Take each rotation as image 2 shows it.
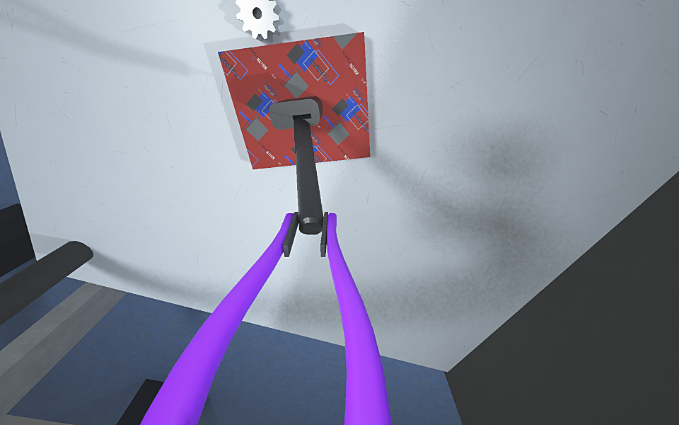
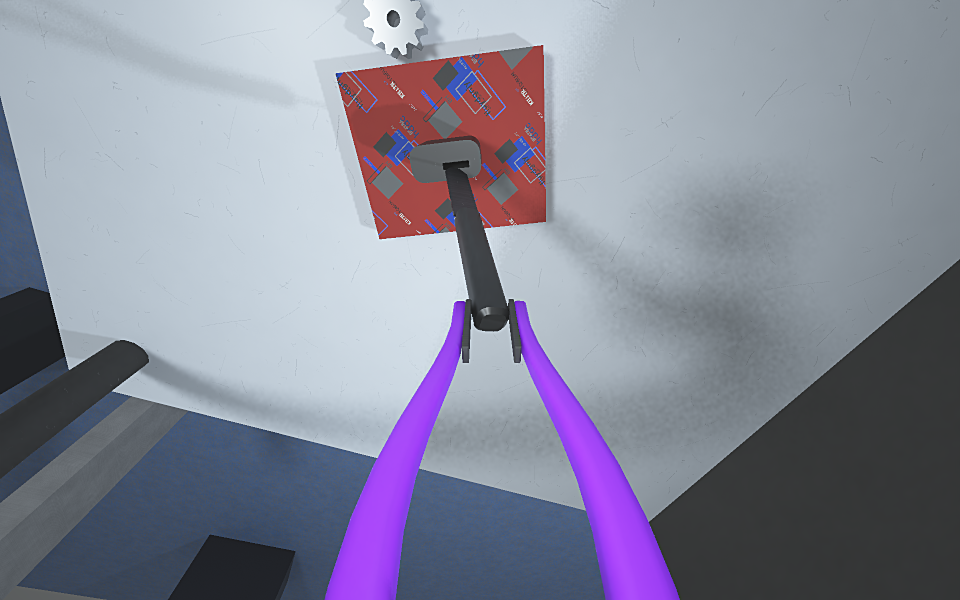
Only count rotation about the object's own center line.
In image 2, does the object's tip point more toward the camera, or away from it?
away
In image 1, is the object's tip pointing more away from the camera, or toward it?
away
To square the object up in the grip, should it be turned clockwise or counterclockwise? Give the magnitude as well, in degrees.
15 degrees counterclockwise
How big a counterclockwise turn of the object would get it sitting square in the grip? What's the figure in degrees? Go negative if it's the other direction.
15
